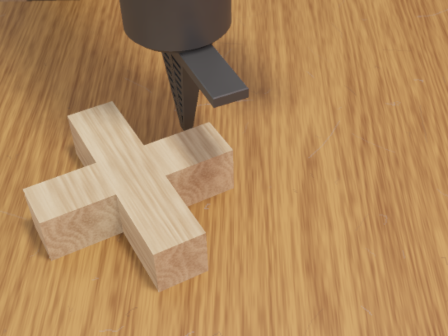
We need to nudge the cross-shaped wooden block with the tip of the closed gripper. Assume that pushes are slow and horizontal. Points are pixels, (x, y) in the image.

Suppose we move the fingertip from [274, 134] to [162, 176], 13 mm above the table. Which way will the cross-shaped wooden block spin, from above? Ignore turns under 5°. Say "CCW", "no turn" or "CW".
no turn
